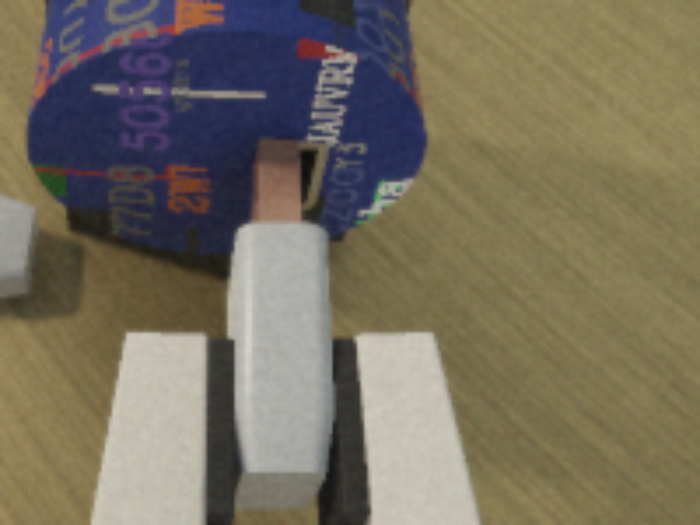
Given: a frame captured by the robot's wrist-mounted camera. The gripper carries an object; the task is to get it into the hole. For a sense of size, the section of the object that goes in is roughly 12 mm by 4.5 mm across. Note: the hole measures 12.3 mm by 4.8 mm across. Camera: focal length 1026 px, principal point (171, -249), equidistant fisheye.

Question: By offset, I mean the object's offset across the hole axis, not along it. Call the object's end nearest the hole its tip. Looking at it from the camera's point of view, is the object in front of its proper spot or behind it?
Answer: front

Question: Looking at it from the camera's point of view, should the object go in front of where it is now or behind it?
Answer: behind

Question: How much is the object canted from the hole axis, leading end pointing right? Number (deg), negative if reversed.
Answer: 0

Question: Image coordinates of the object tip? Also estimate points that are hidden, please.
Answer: (273, 167)

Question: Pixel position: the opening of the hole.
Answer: (291, 177)

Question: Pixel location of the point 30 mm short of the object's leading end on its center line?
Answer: (276, 414)

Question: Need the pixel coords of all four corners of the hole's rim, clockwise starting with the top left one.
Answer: (276, 147), (318, 148), (306, 204), (266, 203)

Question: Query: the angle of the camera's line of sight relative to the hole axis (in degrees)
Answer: 57°

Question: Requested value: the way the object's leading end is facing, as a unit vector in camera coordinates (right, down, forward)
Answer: [0.05, -0.55, 0.84]

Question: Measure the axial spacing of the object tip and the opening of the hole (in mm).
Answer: 1 mm

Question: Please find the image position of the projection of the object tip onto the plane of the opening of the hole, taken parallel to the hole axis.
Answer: (273, 157)
